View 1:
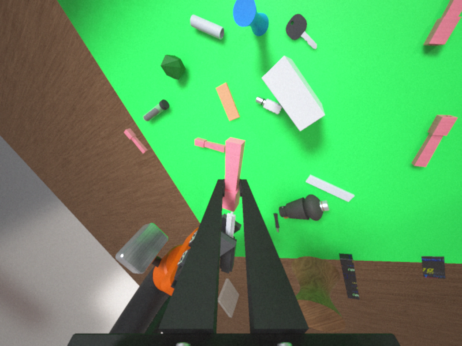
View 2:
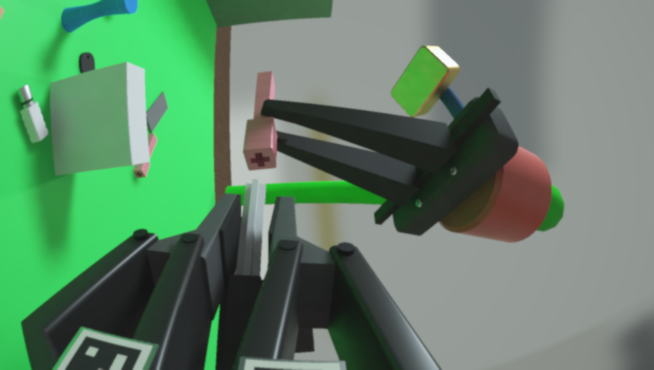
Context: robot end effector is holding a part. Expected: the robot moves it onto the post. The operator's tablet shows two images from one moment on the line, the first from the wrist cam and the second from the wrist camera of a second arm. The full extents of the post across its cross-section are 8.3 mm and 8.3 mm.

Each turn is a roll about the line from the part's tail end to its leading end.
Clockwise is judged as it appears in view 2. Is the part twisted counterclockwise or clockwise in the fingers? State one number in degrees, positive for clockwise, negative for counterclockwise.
-24

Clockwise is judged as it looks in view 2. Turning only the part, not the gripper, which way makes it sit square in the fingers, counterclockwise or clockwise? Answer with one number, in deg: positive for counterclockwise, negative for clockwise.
-24

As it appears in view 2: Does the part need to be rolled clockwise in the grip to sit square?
yes

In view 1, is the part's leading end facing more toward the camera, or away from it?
away
